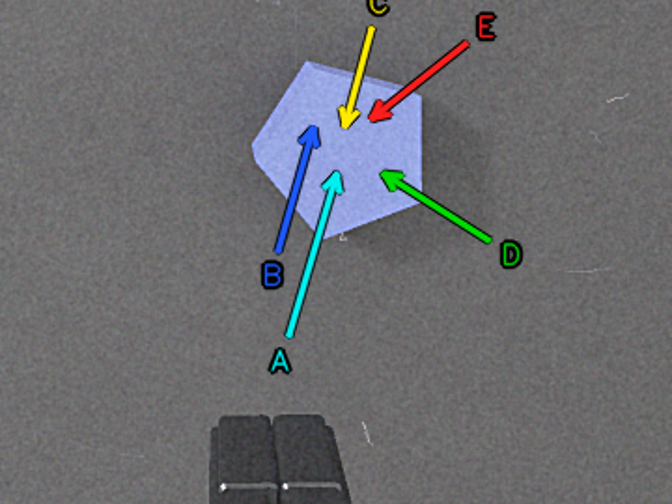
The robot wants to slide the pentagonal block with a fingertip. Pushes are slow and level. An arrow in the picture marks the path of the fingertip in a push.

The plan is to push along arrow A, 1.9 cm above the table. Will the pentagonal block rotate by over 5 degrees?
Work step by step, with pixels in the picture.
The push goes from (288, 335) to (336, 174).
In the picture, it goes mostly up.
The center of mass is at (341, 146). Projected to the push's height, it's at (344, 150).
The push's line passes through the center of mass.
Pushing up, through the center of mass, slides it with almost no turn.
Answer: No
